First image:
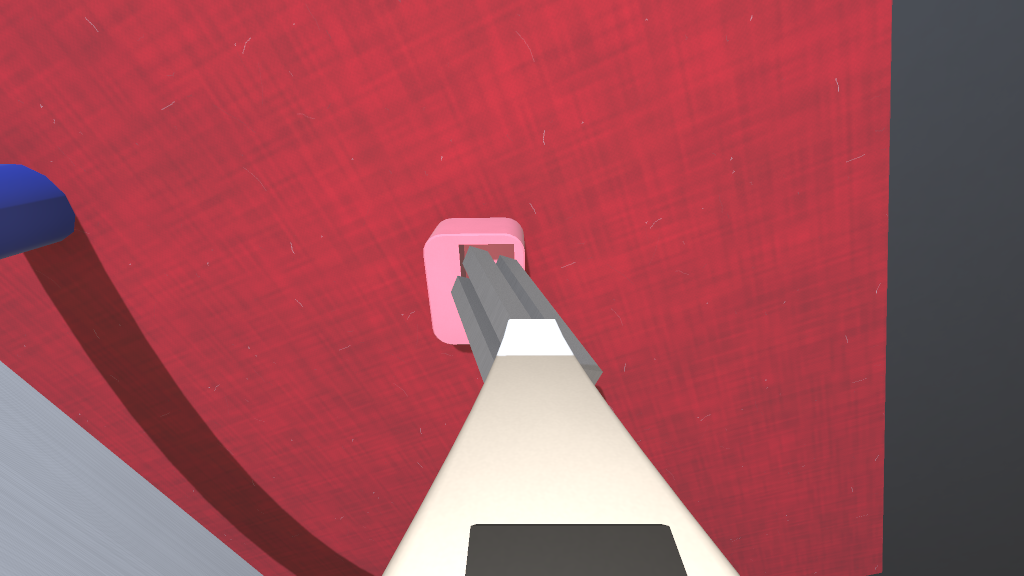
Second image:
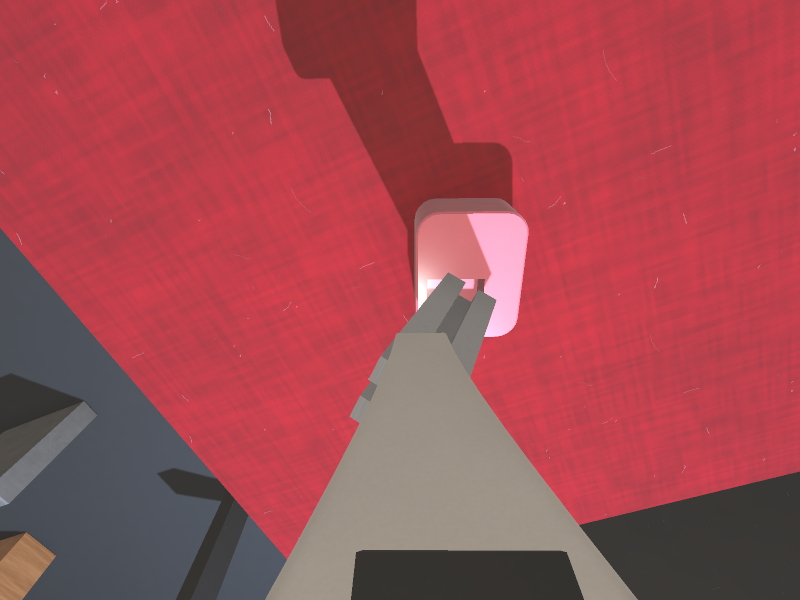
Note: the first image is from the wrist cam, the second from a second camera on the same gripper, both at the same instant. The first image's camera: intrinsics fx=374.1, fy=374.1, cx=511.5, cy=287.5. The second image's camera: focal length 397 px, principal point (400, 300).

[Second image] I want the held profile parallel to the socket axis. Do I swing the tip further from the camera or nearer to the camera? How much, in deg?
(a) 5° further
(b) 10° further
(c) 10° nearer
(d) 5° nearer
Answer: c

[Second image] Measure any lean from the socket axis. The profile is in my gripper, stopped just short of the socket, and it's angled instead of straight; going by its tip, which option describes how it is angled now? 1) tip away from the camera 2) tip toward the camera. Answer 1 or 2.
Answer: 1

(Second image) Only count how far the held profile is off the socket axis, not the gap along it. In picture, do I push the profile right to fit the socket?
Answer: No

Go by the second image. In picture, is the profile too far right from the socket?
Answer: Yes

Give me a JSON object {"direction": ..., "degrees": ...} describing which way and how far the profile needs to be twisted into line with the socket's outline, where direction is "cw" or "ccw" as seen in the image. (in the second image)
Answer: {"direction": "ccw", "degrees": 25}

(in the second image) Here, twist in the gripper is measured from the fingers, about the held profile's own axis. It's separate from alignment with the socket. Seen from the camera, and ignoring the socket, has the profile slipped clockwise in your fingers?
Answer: Yes

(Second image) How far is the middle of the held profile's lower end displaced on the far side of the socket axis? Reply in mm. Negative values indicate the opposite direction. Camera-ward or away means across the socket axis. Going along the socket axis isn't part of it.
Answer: -1

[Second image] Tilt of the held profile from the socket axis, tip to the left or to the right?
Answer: right

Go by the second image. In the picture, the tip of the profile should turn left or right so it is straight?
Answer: left
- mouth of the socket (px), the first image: (487, 269)
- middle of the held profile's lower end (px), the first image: (483, 275)
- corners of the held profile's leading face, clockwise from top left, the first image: (469, 245), (516, 259), (496, 302), (450, 292)
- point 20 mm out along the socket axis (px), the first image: (484, 284)
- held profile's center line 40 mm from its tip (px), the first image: (504, 312)
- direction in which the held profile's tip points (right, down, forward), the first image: [-0.31, -0.48, 0.82]
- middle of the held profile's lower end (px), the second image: (459, 307)
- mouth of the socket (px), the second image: (454, 304)
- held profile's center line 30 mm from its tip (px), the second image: (447, 329)
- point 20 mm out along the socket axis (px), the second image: (459, 321)
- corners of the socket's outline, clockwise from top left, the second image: (427, 279), (484, 278), (480, 328), (426, 329)
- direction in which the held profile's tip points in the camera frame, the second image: [0.33, -0.34, 0.88]
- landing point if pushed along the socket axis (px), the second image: (458, 303)
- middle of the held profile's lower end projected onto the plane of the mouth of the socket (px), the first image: (484, 271)
